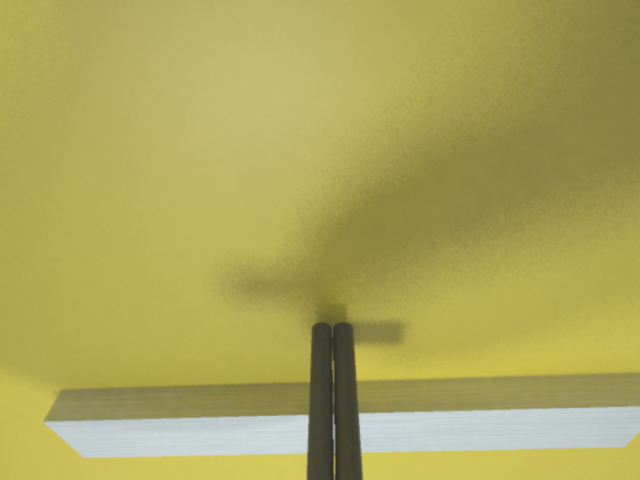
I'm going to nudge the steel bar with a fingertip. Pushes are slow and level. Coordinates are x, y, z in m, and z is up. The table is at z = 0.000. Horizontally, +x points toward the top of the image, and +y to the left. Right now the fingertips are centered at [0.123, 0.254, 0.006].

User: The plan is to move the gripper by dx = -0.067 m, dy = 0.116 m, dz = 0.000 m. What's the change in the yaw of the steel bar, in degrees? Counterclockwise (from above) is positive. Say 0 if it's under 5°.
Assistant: 12

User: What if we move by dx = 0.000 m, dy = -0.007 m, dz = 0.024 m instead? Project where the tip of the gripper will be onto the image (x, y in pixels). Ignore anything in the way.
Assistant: [361, 422]
